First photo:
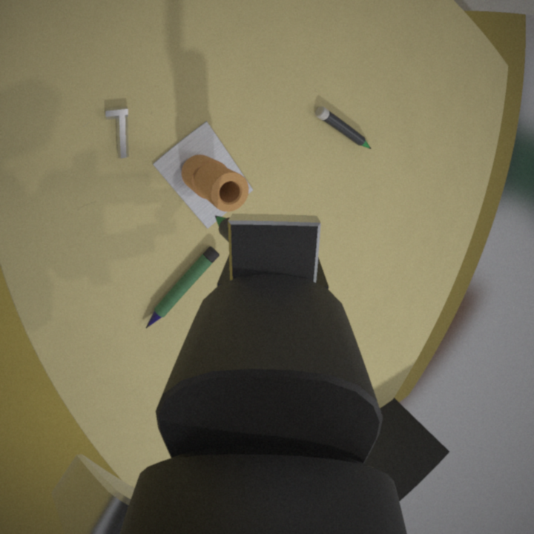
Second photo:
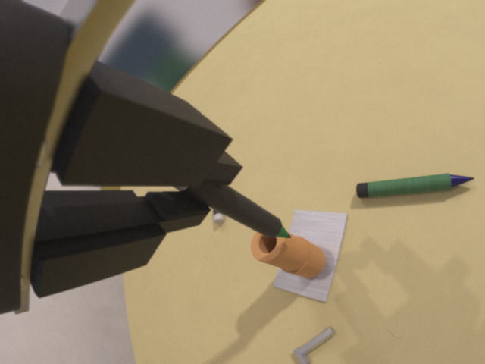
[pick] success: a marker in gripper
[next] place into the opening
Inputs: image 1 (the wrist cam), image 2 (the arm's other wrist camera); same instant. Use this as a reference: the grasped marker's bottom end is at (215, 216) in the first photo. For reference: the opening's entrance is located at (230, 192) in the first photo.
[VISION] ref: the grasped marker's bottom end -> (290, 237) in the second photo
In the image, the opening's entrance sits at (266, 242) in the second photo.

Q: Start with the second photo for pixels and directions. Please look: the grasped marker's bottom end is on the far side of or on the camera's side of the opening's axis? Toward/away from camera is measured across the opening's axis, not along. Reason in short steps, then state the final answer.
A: The second photo: leading end at (290, 237), opening at (266, 242)
The first photo: leading end at (215, 216), opening at (230, 192)
Let g be the gap along the axis, d the offset away from the second photo's camera, and s the offset downward in the second photo
s ≈ -10.3 mm
In the second photo it looks -12.7 mm out along the axis: 0.61 g + 0.79 d + 0.04 s = -12.7
In the first photo it looks 18.7 mm across the axis (down is positive): -0.85 d - 0.52 s = 18.7
Solving: g = 0.2 mm, d = -15.7 mm
So: Camera's side
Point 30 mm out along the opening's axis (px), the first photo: (250, 205)
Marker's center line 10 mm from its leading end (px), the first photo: (221, 221)
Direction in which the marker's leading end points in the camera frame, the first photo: [-0.50, -0.46, 0.73]
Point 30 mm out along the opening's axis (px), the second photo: (239, 229)
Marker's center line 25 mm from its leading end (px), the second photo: (269, 225)
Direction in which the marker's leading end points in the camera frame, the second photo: [0.63, 0.45, 0.63]
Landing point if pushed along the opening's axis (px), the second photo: (290, 237)
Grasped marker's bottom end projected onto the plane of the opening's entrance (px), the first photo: (215, 216)
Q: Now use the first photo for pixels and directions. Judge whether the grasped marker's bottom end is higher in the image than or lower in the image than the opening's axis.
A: Lower
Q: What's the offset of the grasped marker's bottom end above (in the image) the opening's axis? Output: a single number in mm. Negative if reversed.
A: -14.7
